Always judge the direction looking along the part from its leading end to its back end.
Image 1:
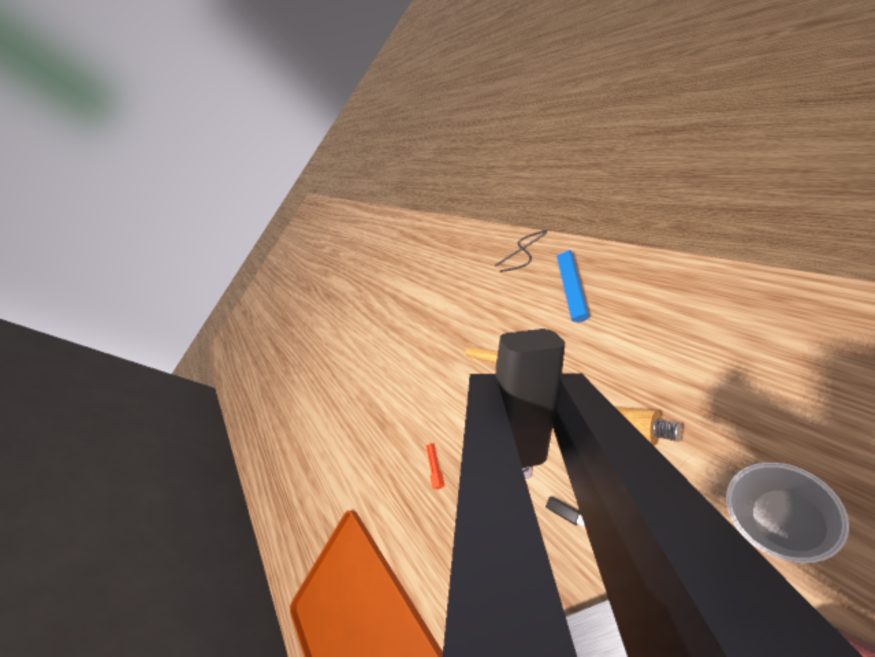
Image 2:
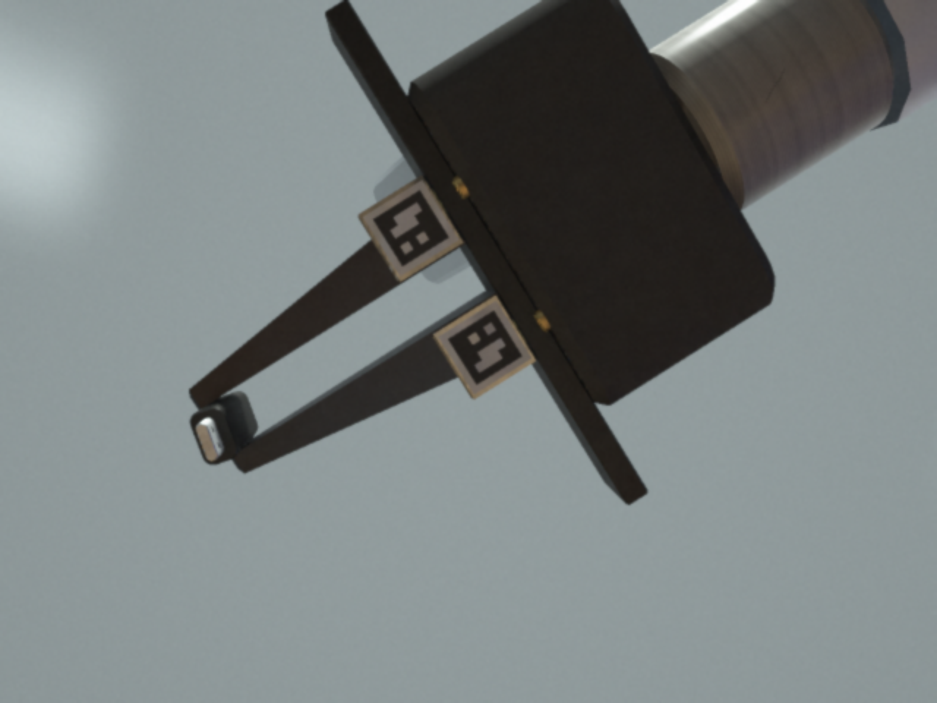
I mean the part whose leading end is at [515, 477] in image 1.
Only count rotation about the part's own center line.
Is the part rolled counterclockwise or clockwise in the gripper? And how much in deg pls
clockwise, 13 degrees
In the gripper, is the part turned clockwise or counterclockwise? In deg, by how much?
clockwise, 13 degrees
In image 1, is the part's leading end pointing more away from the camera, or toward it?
away
